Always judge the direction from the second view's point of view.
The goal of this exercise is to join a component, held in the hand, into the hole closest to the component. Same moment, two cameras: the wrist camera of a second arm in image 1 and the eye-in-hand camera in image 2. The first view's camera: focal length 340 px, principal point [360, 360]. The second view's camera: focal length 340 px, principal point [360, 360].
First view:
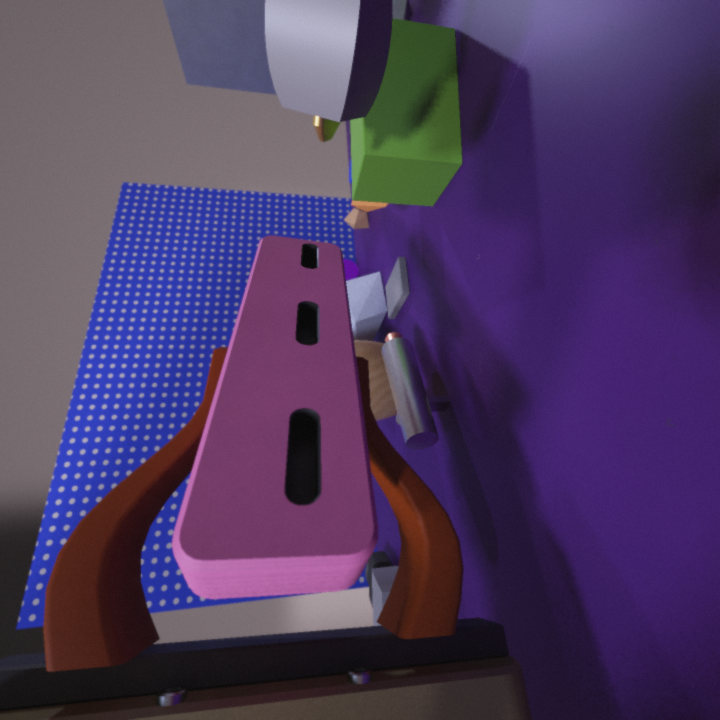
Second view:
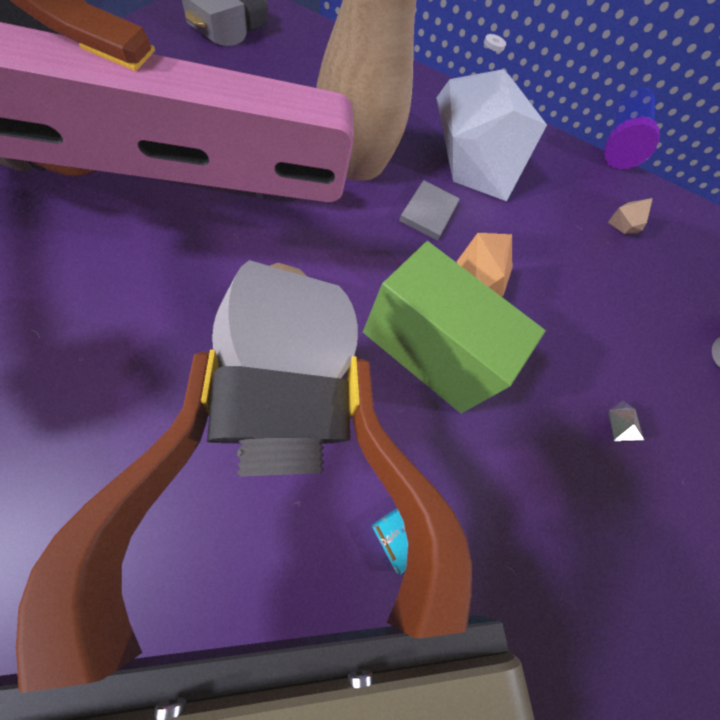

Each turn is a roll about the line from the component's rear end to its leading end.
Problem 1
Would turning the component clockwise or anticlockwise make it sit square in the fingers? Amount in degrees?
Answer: 20° anticlockwise
